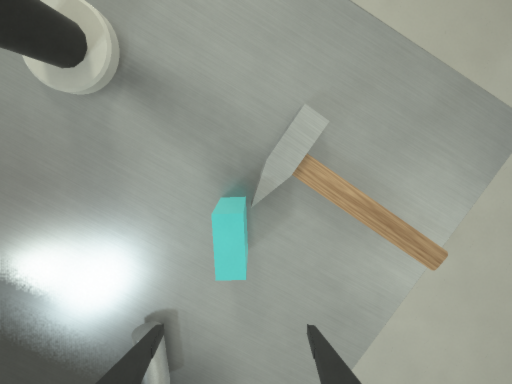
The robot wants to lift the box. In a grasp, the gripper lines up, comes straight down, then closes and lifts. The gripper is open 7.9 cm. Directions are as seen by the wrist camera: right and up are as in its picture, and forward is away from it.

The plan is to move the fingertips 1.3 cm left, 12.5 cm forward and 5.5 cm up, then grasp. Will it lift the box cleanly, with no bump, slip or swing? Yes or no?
Yes
